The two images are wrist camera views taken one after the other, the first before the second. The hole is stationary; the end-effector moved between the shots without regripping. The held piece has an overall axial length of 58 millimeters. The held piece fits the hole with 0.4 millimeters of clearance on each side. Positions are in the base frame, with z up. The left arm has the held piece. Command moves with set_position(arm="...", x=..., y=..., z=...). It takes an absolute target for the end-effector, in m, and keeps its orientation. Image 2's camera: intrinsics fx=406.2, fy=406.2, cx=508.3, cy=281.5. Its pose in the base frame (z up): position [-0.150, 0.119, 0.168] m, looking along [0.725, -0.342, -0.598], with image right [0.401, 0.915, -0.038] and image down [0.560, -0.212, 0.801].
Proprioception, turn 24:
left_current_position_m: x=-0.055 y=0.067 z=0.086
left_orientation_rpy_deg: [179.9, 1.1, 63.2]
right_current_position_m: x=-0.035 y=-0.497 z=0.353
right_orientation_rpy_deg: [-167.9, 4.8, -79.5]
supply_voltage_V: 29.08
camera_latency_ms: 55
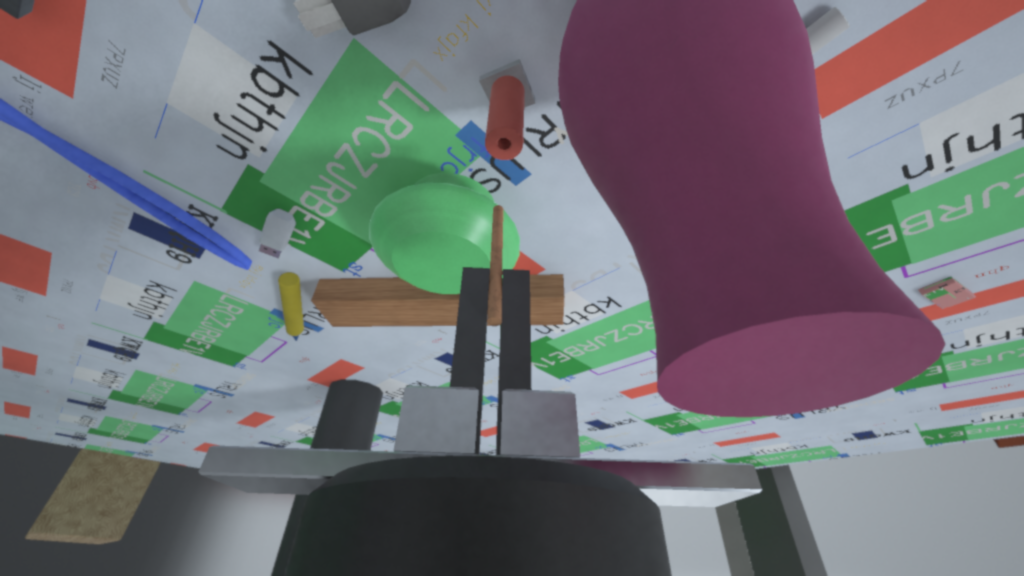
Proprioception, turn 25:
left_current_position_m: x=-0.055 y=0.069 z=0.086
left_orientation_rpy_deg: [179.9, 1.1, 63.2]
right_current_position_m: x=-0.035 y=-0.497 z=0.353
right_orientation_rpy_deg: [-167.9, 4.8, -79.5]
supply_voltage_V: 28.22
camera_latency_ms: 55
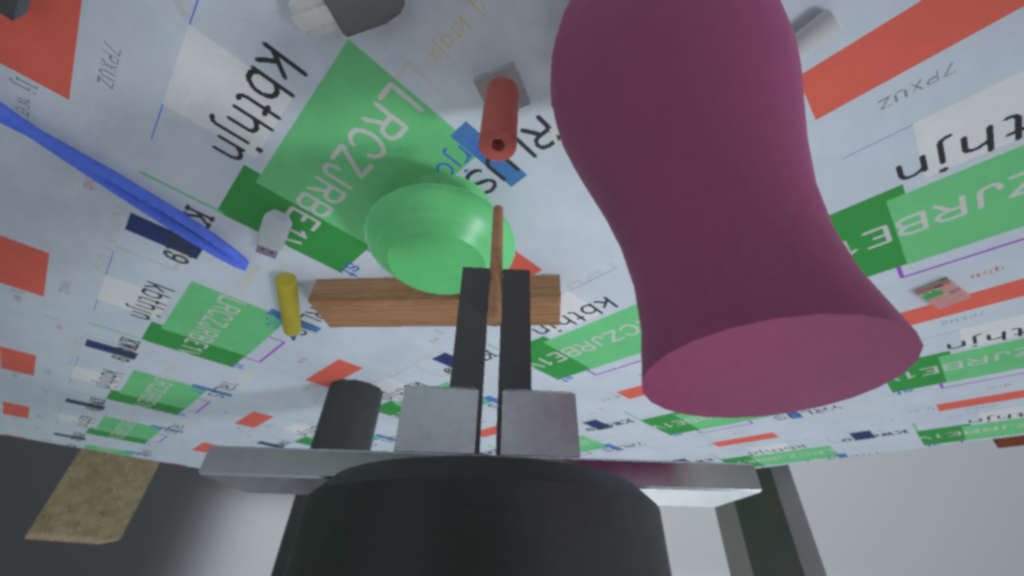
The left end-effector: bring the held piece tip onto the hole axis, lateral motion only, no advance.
set_position(arm="left", x=-0.076, y=0.078, z=0.086)

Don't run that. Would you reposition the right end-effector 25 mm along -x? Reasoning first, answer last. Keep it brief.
Now at x=-0.035 y=-0.497 z=0.353
Move by x=-0.025 y=0.000 z=0.000
x: -0.035 - 0.025 = -0.060
y: -0.497 + 0.000 = -0.497
z: 0.353 + 0.000 = 0.353
So: set_position(arm="right", x=-0.060, y=-0.497, z=0.353)

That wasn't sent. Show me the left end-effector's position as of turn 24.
x=-0.055 y=0.067 z=0.086
